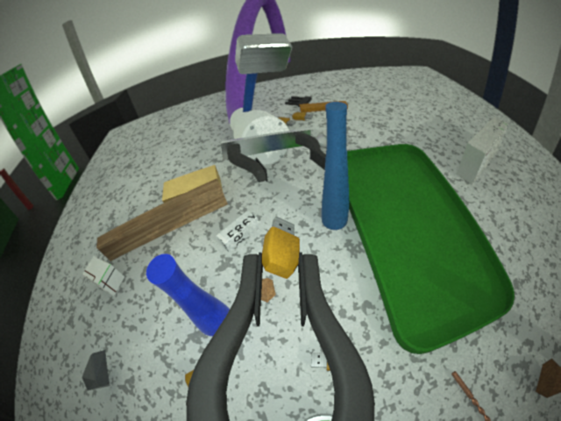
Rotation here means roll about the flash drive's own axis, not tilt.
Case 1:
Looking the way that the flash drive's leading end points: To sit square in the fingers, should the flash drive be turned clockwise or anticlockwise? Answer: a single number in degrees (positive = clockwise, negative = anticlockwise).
-28.3

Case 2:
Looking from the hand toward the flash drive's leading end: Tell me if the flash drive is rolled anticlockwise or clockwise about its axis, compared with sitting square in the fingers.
clockwise

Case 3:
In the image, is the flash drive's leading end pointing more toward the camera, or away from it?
away
